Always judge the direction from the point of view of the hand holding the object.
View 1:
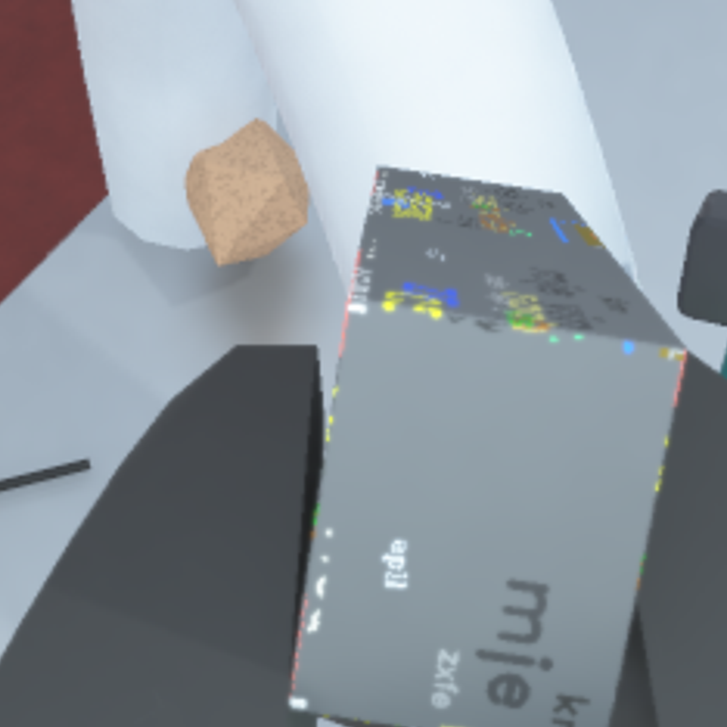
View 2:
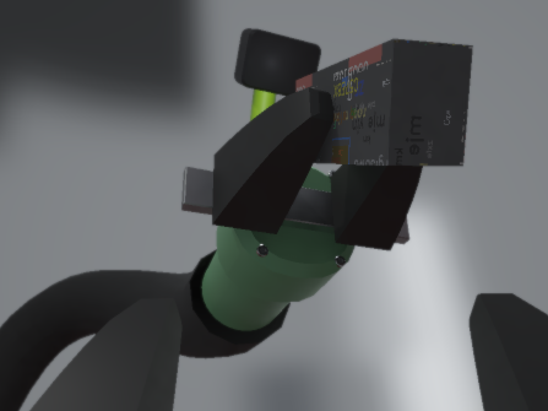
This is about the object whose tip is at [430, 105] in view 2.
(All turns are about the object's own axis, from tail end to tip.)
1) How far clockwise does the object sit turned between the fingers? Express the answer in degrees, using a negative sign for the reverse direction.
10
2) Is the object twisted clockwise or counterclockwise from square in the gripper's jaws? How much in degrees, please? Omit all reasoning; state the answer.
clockwise, 10 degrees
